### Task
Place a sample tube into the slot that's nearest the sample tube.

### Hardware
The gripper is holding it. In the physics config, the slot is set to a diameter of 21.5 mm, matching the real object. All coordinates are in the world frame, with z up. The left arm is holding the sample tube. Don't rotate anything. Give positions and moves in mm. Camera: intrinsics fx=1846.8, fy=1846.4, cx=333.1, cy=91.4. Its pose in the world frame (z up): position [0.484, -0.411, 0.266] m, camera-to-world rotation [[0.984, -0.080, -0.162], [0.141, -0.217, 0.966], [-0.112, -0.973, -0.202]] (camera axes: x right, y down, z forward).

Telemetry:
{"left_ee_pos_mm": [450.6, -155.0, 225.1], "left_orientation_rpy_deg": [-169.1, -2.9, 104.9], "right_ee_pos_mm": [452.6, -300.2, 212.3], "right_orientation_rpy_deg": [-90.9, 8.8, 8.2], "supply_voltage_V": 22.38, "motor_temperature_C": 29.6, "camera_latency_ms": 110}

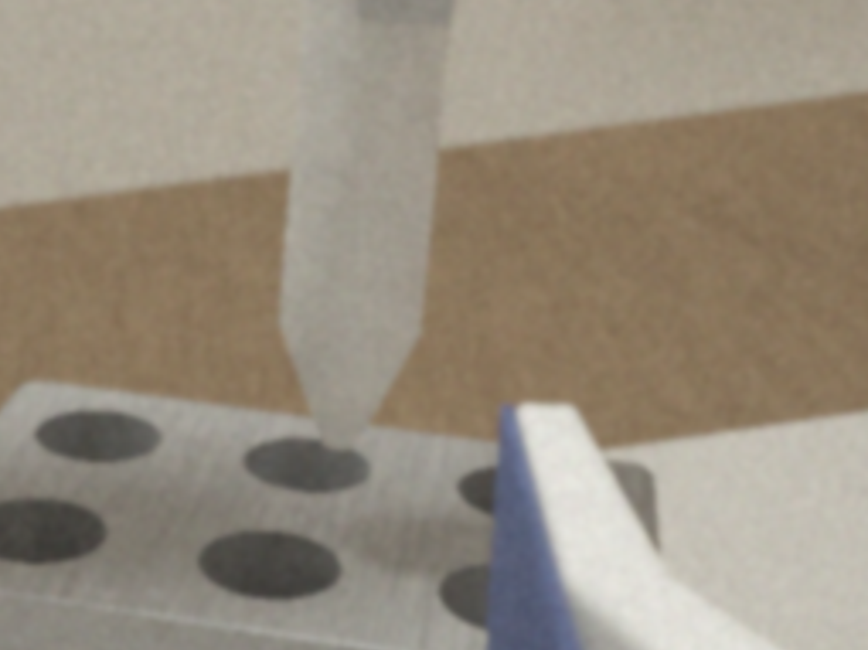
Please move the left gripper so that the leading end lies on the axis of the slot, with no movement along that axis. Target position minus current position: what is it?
[-7.6, -8.4, 1.5]
